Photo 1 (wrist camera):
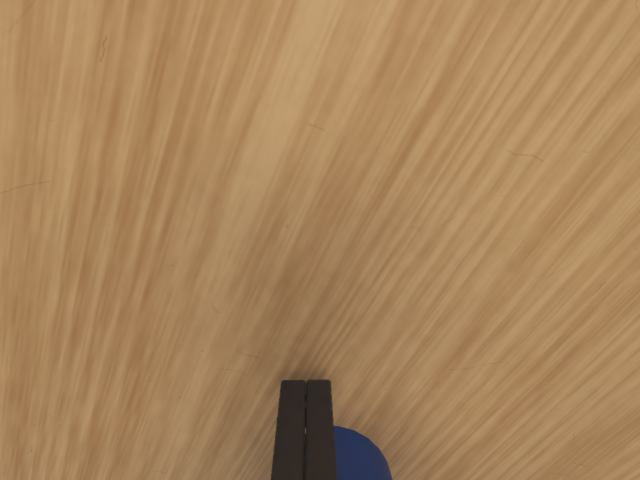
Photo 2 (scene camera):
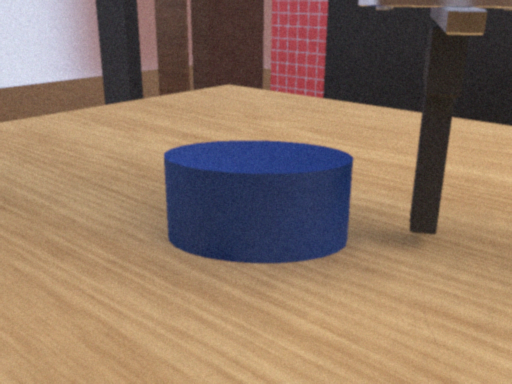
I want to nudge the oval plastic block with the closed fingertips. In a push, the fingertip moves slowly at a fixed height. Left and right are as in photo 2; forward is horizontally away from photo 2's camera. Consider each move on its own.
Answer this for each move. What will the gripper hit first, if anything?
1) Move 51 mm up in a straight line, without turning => Nothing
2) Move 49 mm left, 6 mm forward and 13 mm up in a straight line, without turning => The oval plastic block
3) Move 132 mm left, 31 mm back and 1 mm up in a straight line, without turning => The oval plastic block
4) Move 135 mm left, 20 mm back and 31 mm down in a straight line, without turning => The oval plastic block
